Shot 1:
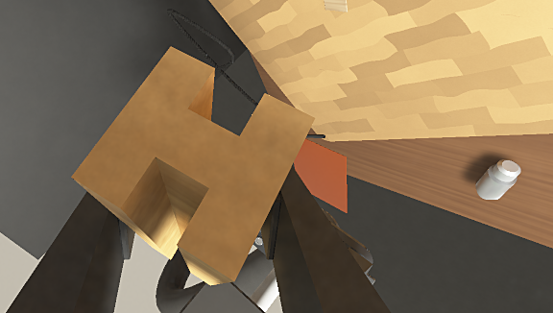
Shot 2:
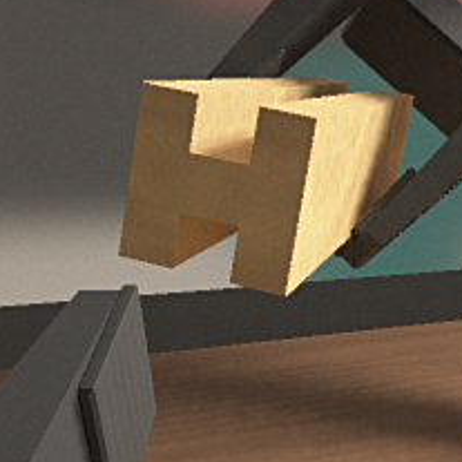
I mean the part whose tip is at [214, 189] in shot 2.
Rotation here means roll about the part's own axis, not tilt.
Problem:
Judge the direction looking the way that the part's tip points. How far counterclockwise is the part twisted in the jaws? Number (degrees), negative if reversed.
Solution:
-31
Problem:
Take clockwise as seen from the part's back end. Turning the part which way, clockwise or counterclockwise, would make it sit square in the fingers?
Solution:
counterclockwise
